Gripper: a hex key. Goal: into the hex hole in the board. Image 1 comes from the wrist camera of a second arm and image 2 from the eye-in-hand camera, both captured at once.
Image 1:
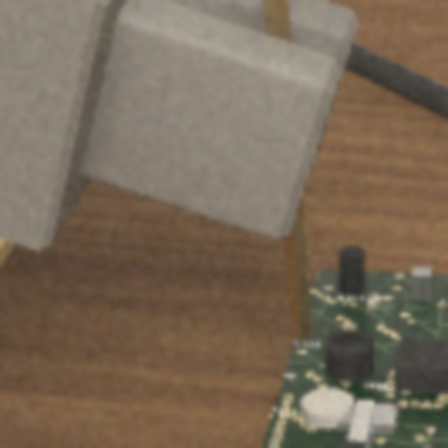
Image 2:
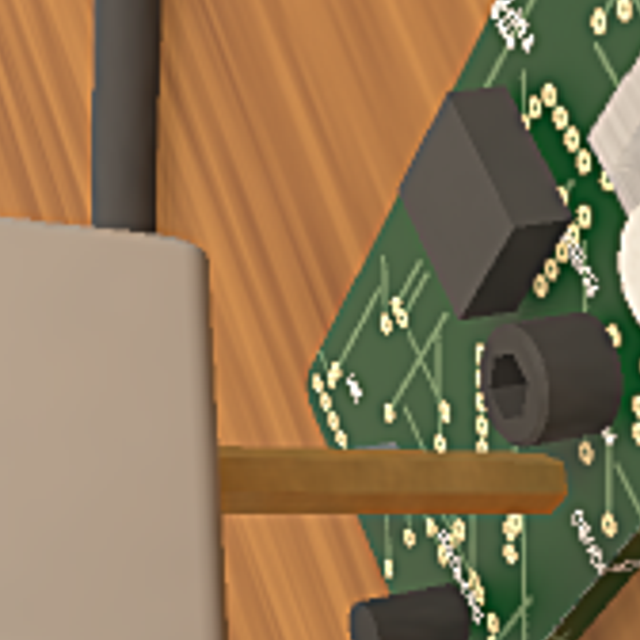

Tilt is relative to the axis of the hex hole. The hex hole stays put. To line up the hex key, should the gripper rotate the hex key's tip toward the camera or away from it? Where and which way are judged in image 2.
Rotate the tip 15° toward the camera.
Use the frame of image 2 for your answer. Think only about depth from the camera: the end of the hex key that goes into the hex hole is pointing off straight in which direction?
Away from the camera
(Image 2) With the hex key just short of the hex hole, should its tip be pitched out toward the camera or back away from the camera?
Out toward the camera
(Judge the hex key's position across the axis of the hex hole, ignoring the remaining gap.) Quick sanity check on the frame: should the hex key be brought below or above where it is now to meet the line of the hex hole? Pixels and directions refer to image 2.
Above
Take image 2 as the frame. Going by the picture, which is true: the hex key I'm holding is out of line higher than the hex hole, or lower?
lower
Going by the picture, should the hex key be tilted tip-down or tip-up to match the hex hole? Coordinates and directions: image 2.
tip-up
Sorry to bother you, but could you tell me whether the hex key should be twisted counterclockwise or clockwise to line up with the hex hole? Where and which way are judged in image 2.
Counterclockwise
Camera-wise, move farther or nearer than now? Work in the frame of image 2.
Farther
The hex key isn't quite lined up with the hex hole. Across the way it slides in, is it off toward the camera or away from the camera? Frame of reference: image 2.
toward
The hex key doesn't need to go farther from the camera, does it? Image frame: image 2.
Yes, it does.
